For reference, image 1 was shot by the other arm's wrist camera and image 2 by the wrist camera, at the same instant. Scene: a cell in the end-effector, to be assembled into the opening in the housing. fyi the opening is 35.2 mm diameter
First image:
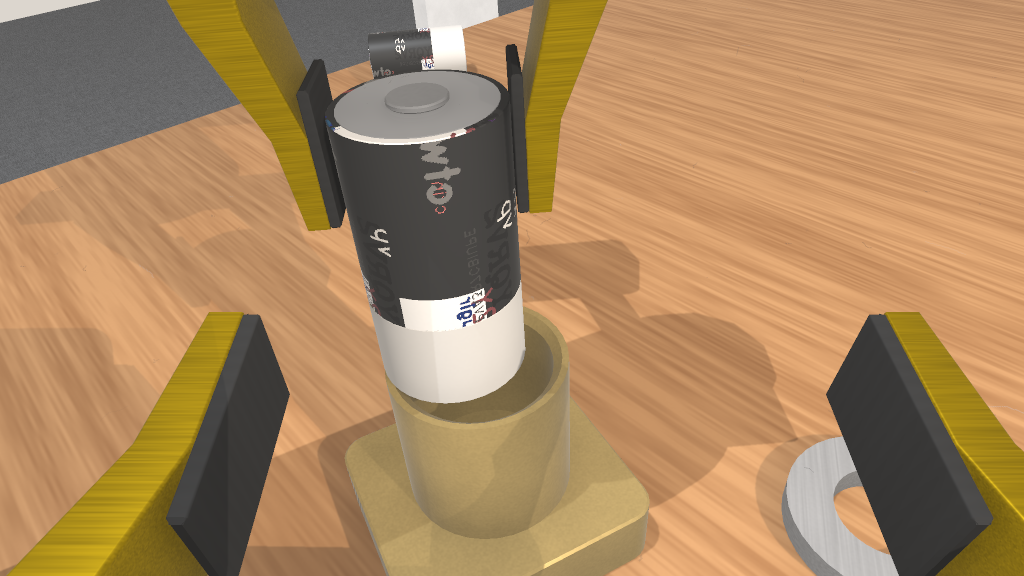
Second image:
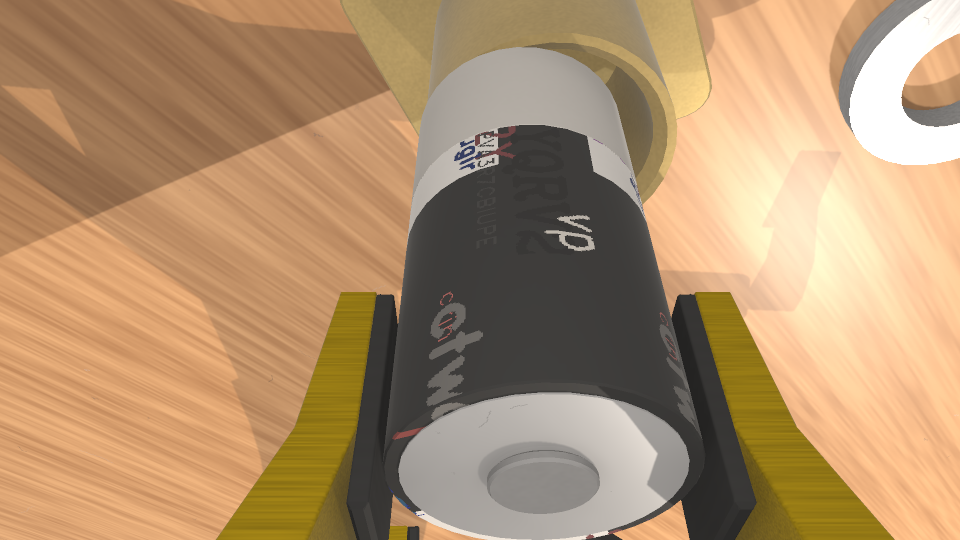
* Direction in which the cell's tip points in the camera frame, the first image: [0.06, 0.79, 0.61]

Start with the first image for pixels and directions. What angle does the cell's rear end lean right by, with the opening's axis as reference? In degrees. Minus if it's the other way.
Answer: 0
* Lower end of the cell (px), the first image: (454, 351)
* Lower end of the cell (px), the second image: (519, 138)
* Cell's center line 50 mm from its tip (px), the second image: (536, 389)
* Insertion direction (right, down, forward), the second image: [0.00, -0.70, 0.71]
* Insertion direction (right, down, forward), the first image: [0.06, 0.79, 0.61]
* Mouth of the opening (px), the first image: (476, 358)
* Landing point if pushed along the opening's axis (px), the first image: (454, 352)
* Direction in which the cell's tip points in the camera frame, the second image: [0.00, -0.70, 0.71]

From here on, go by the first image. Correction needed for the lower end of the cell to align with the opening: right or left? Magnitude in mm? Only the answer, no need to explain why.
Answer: Right, 4.9 mm

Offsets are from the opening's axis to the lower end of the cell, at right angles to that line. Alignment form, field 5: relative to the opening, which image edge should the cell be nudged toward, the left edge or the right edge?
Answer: Right edge
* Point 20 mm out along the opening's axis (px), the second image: (558, 230)
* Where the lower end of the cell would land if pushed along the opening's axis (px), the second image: (519, 138)
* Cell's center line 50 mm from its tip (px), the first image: (425, 157)
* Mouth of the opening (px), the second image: (549, 151)

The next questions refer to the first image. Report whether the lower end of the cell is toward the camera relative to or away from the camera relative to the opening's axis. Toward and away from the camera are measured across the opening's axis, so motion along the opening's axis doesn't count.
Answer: Away
